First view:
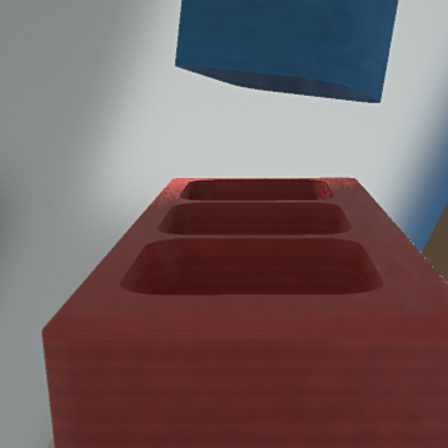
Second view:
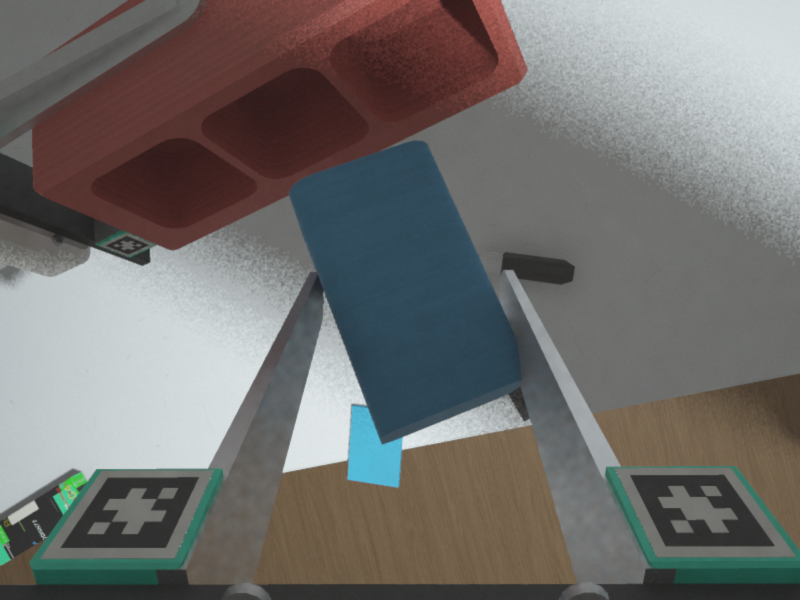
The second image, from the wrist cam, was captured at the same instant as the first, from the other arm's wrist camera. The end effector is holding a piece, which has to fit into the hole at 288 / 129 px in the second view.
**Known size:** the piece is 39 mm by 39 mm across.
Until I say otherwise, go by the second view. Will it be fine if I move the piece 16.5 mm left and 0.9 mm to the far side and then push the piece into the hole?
No. Swing the piece's rear end 8 deg left and 5 deg to the near side, pivoting on its tip. Turn it 25 deg counterclockwise, as seen from its rear end. Then make that move, and guide it straight in.
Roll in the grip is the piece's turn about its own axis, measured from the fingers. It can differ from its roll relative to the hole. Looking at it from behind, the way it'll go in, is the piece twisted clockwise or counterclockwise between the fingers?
clockwise
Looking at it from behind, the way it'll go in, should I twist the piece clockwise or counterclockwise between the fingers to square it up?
counterclockwise
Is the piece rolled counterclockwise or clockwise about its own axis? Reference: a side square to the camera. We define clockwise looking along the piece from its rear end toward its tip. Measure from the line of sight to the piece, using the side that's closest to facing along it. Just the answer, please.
clockwise
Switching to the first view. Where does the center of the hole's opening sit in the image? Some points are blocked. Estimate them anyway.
[255, 216]
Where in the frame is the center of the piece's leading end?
[281, 85]
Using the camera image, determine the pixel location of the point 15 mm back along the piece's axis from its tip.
[291, 13]
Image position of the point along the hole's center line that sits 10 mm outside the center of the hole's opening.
[255, 169]
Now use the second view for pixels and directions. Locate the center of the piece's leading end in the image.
[361, 193]
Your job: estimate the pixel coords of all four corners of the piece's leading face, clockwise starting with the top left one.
[285, 183], [430, 134], [421, 200], [304, 241]
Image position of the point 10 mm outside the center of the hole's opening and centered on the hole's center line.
[294, 157]
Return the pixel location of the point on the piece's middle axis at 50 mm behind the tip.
[429, 355]
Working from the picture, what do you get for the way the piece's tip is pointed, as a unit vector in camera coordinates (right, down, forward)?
[-0.37, -0.89, 0.25]
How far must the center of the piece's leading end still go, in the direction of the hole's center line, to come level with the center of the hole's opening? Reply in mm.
26.8 mm
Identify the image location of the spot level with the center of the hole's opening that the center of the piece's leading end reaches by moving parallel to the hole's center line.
[343, 116]
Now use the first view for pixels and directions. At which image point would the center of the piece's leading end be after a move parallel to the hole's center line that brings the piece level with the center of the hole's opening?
[281, 205]
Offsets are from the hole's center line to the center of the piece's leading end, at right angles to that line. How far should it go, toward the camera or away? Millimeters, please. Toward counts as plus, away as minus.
+15.4 mm
